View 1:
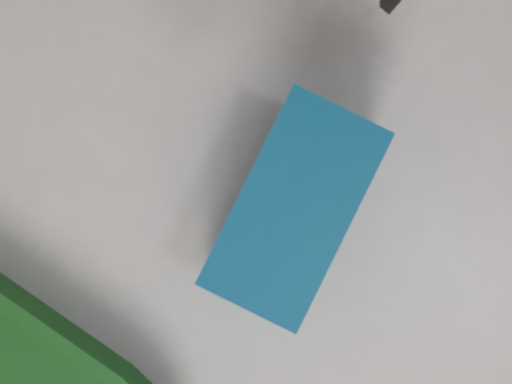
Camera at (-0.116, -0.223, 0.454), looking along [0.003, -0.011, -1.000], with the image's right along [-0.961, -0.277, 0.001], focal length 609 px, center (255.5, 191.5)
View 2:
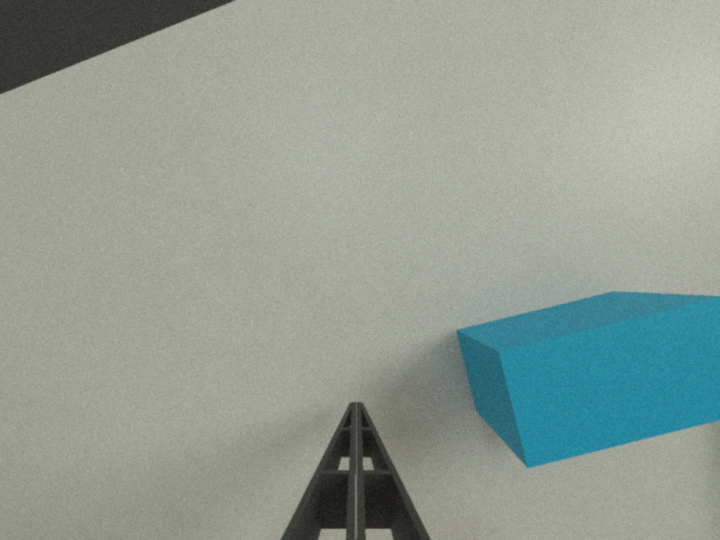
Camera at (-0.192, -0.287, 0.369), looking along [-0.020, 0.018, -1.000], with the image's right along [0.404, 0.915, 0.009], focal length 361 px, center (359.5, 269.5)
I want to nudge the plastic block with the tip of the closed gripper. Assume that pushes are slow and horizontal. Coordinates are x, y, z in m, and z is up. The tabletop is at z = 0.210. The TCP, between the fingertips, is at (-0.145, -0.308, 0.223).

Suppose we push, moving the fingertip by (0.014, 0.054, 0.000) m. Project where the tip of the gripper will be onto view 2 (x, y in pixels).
(491, 384)

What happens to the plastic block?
It slides along with almost no turn.

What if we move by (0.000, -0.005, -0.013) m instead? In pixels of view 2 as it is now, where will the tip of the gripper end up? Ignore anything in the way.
(346, 402)

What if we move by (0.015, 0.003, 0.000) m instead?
(378, 440)
